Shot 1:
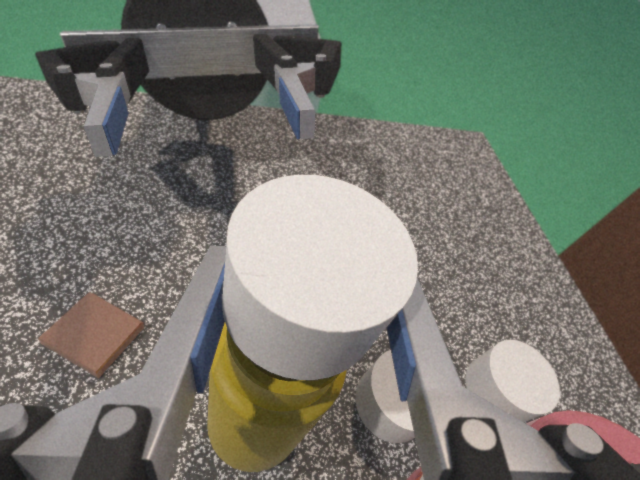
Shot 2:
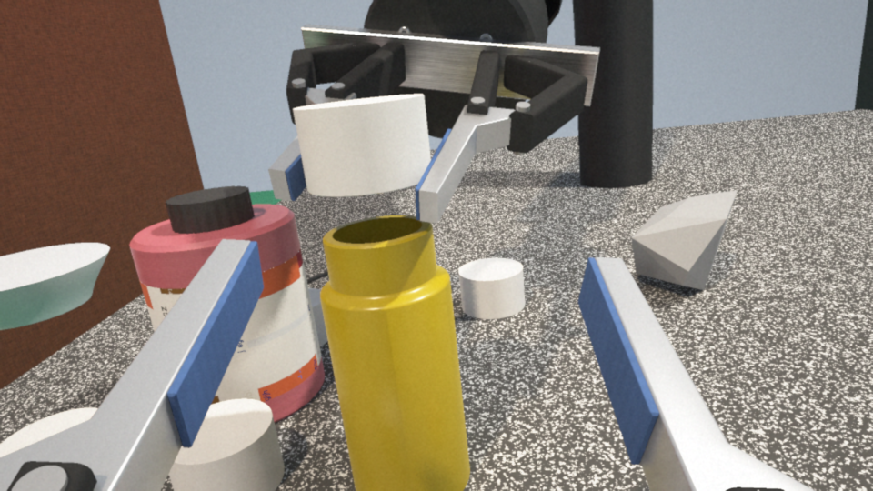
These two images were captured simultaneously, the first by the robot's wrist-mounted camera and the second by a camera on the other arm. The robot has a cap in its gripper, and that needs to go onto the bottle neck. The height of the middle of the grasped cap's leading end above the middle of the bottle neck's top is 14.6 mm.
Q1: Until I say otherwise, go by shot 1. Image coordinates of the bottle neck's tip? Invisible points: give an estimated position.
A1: [291, 329]
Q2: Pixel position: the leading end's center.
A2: [302, 302]
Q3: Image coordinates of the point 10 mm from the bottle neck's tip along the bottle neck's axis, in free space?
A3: [298, 311]
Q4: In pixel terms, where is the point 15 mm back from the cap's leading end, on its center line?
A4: [316, 266]
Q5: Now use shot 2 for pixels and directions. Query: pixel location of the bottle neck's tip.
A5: [377, 229]
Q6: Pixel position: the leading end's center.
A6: [370, 182]
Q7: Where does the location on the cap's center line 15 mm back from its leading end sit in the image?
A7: [363, 131]
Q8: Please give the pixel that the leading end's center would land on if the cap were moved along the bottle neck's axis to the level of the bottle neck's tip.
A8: [377, 229]
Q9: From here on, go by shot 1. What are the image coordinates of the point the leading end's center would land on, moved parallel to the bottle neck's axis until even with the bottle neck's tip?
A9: [291, 329]
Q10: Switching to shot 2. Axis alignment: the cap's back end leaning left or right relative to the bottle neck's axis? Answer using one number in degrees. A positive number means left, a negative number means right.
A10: 0
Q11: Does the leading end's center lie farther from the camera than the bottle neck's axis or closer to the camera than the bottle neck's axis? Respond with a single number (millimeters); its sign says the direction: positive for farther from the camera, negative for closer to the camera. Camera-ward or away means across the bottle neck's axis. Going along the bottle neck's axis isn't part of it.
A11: 0
